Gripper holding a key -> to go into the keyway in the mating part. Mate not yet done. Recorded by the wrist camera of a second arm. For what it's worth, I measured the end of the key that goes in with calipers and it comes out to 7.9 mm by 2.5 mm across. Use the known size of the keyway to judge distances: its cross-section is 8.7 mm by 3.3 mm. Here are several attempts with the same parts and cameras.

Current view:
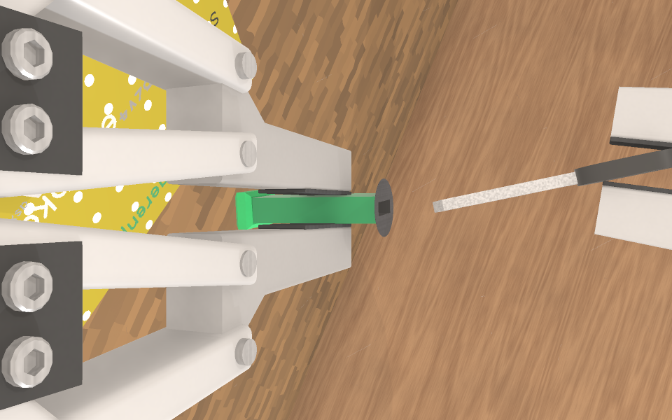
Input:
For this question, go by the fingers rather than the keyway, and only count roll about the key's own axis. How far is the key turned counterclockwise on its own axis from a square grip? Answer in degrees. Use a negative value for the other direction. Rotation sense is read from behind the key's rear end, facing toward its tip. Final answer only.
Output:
0
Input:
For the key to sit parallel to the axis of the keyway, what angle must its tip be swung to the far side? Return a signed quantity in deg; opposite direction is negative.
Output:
-1
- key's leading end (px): (434, 207)

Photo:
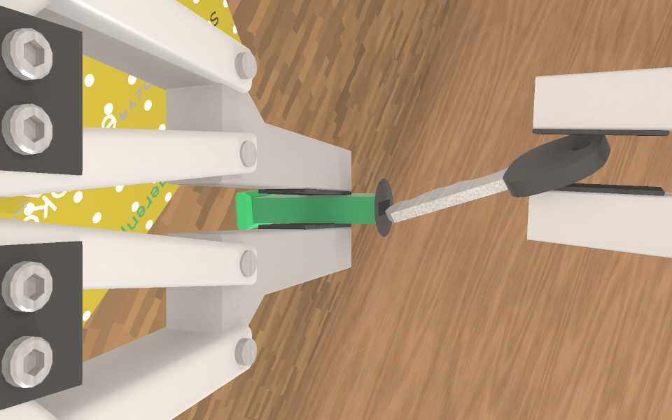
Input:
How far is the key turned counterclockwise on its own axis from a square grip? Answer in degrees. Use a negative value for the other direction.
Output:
22
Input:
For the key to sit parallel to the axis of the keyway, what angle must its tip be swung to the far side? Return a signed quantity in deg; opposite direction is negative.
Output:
-16
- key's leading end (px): (389, 213)

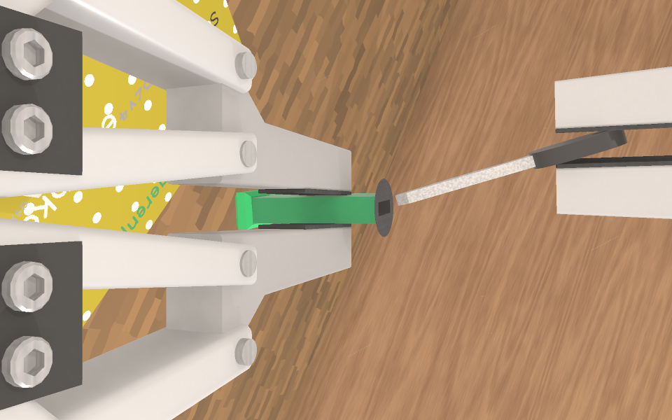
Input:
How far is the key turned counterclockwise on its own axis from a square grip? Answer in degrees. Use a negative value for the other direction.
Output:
-4
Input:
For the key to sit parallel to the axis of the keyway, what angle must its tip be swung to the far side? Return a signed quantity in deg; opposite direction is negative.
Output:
9
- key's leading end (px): (397, 200)

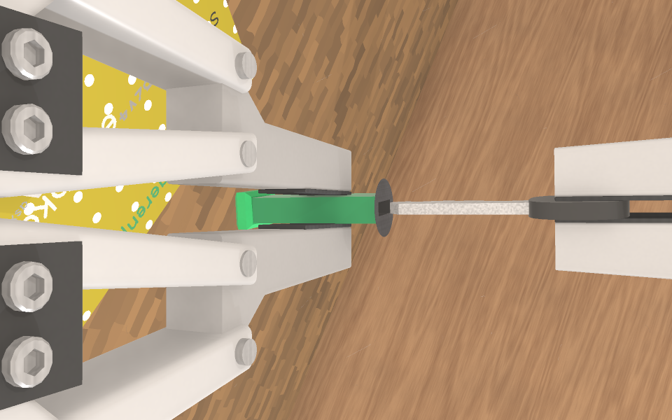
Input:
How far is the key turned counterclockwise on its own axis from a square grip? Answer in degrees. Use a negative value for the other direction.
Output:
0
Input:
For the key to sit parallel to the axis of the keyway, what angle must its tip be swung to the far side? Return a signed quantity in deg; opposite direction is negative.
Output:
0
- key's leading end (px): (391, 207)

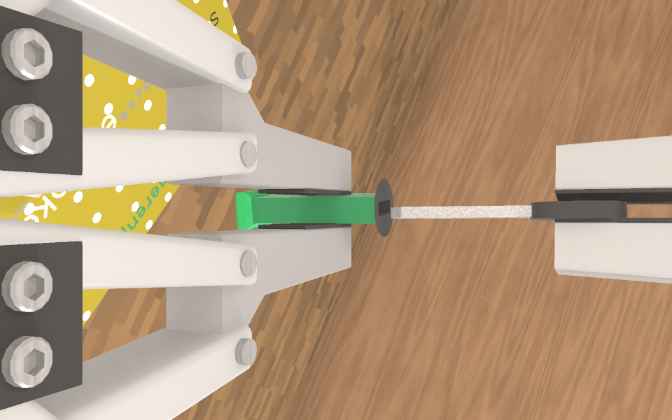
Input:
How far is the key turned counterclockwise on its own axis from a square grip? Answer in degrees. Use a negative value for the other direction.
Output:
9
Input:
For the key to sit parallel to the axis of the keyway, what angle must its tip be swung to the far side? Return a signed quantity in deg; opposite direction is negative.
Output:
7
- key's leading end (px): (391, 213)
